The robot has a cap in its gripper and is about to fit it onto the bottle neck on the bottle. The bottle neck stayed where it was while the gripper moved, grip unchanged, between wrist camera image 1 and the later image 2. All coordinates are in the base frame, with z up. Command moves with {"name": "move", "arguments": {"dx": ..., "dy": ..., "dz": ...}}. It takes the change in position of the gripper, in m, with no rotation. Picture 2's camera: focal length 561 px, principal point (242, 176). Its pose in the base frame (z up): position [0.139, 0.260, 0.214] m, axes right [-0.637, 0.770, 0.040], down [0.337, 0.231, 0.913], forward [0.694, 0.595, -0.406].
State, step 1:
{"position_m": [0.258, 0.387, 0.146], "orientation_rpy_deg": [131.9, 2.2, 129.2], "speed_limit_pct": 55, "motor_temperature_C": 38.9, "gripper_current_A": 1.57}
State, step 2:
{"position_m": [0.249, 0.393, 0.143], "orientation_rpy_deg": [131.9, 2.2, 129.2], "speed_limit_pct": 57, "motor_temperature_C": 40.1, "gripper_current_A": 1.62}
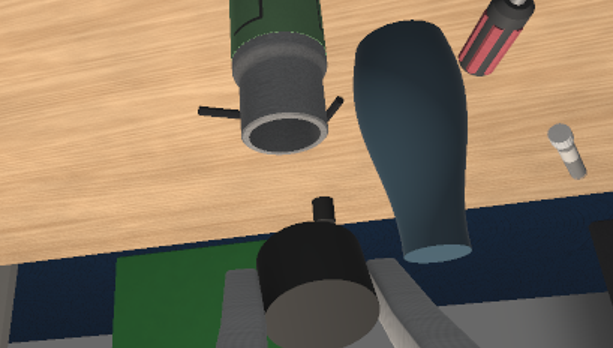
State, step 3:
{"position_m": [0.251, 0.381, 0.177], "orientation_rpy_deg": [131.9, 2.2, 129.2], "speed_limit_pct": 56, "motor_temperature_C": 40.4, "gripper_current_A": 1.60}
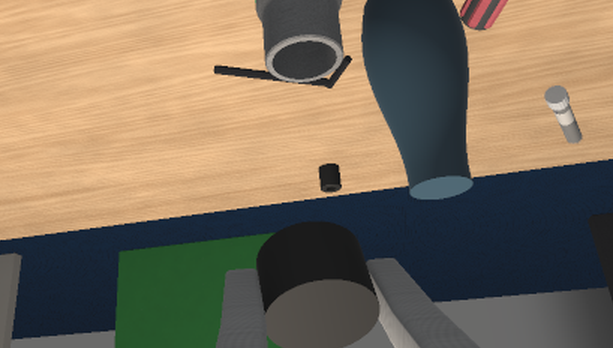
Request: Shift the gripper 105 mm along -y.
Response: {"name": "move", "arguments": {"dx": 0.000, "dy": -0.105, "dz": 0.000}}
